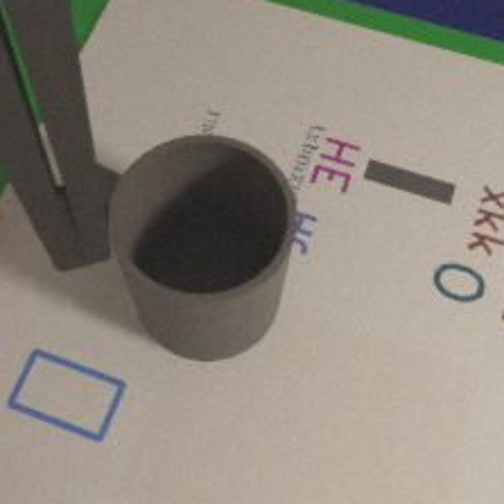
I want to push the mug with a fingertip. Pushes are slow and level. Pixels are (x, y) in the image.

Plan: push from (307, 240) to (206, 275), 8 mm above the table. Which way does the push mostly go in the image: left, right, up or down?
left

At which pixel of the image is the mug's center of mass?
(193, 256)

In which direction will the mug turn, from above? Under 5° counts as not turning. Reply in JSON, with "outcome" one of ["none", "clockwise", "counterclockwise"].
{"outcome": "none"}
